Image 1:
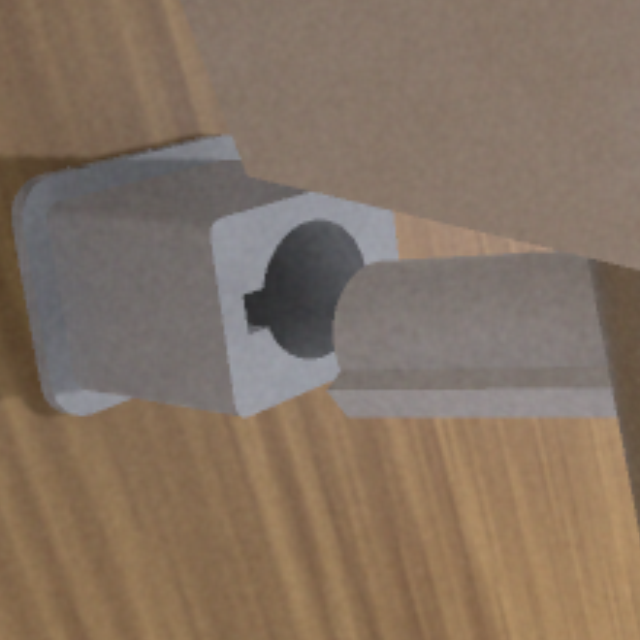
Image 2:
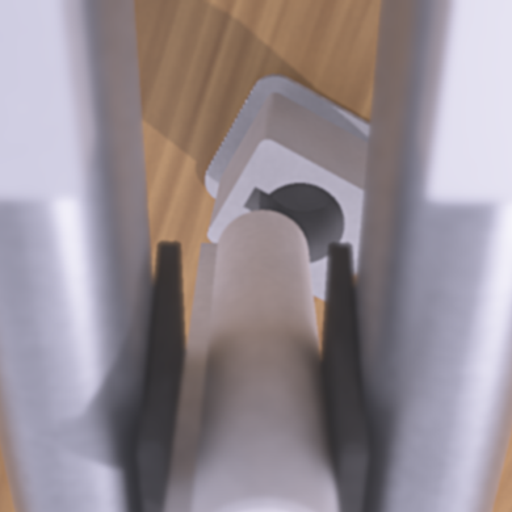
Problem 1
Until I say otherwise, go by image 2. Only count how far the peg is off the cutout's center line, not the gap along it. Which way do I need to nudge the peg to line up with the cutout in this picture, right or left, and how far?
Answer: Right, 4 mm

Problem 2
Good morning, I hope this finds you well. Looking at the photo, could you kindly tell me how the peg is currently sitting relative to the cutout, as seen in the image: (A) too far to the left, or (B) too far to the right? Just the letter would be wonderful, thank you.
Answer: A

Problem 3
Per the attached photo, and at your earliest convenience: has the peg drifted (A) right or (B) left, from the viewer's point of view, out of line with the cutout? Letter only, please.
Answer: B

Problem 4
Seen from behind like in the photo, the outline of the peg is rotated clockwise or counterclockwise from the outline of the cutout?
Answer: counterclockwise

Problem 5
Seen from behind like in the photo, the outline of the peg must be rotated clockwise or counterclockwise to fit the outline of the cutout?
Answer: clockwise

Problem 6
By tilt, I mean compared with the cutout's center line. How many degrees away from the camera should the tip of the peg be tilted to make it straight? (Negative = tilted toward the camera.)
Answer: -7°

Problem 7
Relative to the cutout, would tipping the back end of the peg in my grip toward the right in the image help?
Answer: No
